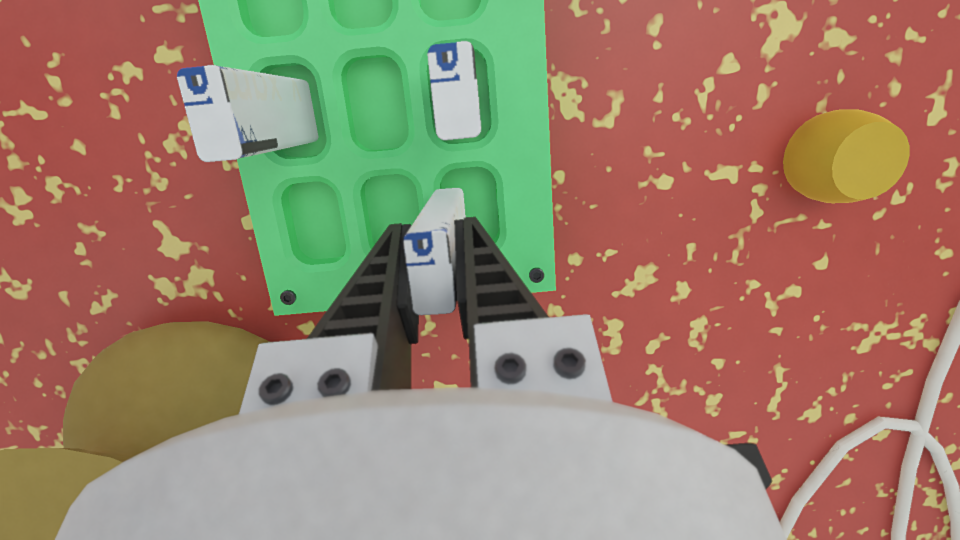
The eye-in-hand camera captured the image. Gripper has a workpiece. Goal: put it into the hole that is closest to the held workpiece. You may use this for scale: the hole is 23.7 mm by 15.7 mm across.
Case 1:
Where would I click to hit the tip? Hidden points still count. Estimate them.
(450, 217)

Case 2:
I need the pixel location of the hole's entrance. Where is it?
(470, 211)

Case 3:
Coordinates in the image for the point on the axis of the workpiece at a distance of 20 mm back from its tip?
(444, 235)

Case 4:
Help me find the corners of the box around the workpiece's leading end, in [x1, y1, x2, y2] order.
[432, 187, 467, 246]

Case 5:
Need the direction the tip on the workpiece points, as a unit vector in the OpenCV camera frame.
[0.02, -0.32, 0.95]

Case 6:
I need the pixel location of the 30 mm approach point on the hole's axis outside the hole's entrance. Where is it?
(470, 238)

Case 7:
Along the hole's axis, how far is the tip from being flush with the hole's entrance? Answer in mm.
Hard to tell from nearly end-on: about 0 to 8 mm. A side view would help.

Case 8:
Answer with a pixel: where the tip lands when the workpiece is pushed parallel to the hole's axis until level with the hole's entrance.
(450, 217)

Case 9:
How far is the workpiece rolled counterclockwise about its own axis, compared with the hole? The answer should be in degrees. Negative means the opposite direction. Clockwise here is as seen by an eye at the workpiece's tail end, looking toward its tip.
-1

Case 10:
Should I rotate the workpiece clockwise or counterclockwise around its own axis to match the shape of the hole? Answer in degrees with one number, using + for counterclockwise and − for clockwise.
+1

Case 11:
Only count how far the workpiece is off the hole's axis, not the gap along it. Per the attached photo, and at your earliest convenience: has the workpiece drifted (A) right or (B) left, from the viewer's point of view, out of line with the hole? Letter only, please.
B

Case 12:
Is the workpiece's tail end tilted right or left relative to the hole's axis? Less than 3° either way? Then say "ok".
ok

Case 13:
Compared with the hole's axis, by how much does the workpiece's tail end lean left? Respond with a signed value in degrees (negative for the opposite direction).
+2

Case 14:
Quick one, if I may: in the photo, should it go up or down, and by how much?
Up, 2 mm

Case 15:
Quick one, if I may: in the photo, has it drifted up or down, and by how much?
Down, 2 mm

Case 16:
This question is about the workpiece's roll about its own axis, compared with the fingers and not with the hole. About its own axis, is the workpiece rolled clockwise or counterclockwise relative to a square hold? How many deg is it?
clockwise, 1°
